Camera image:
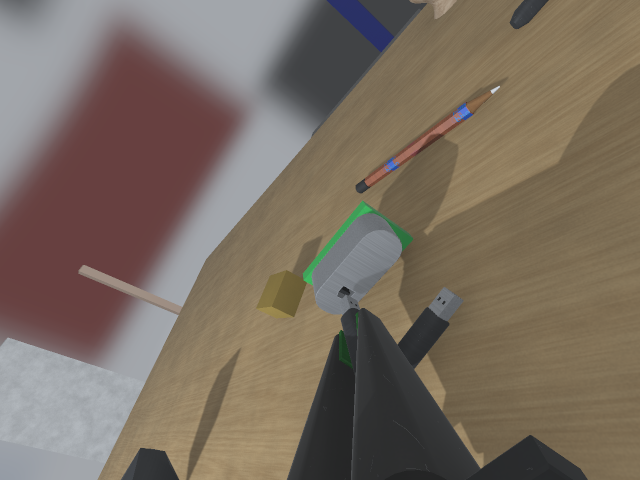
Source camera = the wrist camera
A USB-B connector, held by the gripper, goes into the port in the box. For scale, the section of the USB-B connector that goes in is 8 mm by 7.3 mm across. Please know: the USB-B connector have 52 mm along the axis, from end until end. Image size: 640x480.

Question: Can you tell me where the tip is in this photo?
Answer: (347,301)
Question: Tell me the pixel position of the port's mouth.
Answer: (345,293)
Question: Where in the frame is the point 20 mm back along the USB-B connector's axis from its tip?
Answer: (355,327)
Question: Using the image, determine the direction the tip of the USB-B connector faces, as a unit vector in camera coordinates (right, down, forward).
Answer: [-0.12, -0.47, 0.88]
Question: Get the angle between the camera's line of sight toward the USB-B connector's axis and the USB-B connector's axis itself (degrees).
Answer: 40°
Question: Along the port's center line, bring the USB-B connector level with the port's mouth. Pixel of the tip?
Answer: (344,293)
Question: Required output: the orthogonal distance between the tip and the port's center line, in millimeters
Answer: 0.1 mm
